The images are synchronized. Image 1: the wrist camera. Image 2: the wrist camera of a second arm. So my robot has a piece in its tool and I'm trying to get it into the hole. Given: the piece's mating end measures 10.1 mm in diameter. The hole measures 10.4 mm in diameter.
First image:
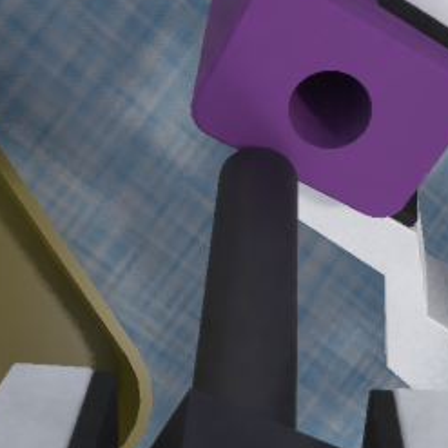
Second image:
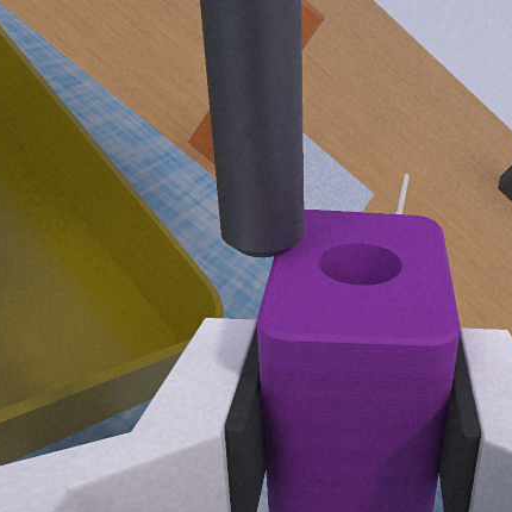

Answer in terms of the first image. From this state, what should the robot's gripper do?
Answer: Move the piece 8.8 mm to the right and 9.2 mm toward the viewer. Then slide it straight in.

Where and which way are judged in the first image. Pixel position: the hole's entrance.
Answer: (330, 110)

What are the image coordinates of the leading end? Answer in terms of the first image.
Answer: (259, 175)

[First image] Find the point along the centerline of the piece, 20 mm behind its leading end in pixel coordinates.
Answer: (253, 264)

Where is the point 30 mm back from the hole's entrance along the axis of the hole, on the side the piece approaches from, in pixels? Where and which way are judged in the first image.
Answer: (336, 246)

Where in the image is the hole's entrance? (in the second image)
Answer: (360, 263)

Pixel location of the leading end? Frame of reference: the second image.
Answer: (263, 244)

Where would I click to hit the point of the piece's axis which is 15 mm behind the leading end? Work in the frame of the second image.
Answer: (257, 127)

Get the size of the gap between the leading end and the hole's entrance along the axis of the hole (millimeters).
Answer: 0.1

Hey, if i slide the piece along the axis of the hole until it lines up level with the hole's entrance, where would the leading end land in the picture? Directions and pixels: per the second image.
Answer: (263, 245)

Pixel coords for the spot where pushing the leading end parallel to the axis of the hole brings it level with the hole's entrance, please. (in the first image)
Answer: (259, 175)
